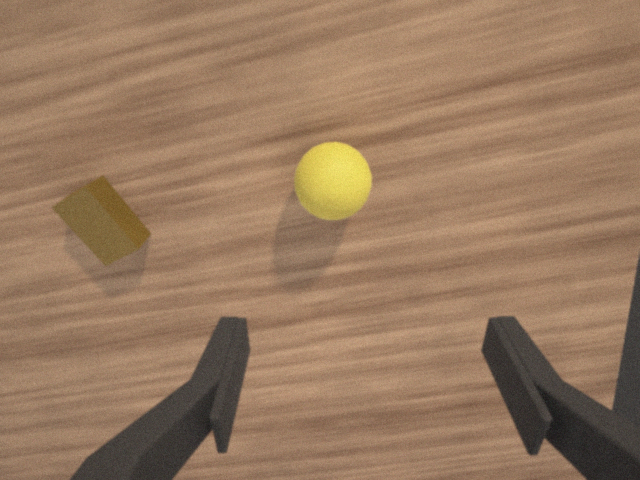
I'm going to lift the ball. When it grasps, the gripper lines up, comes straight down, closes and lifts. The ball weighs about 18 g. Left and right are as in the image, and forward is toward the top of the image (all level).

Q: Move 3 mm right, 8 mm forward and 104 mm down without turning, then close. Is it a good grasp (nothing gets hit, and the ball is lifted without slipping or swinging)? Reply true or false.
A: true

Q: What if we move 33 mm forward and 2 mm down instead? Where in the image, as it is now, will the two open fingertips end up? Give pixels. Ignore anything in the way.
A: [238, 225] and [508, 224]

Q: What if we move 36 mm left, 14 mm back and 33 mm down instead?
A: [168, 300] and [346, 300]

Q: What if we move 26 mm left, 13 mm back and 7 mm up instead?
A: [156, 386] and [389, 387]

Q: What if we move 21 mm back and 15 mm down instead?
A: [261, 349] and [456, 350]
